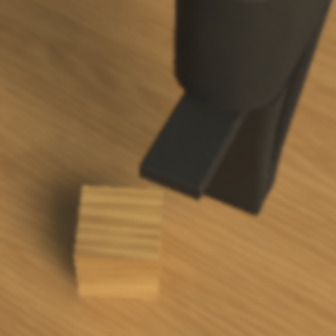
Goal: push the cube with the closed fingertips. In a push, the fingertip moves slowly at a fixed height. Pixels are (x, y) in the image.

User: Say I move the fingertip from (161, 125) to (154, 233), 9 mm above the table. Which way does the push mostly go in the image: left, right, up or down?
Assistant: down

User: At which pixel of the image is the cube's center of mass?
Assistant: (120, 243)

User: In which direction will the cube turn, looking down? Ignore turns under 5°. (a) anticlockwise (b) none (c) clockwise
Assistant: c
